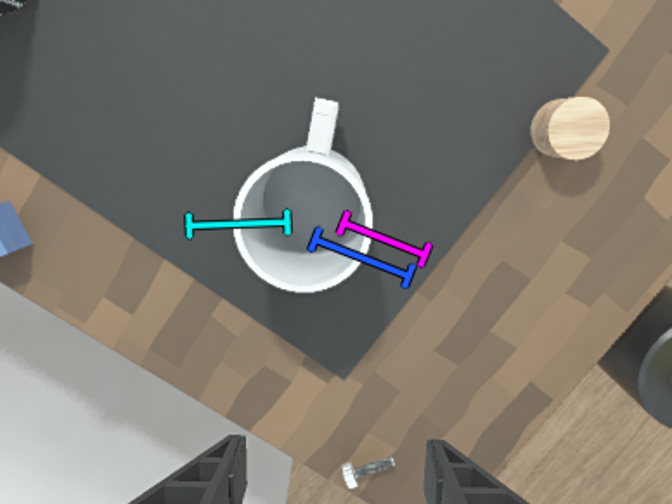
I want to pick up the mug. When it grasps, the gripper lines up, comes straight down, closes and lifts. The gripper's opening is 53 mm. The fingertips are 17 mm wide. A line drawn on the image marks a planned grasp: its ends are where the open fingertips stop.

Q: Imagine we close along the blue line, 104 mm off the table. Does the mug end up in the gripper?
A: No
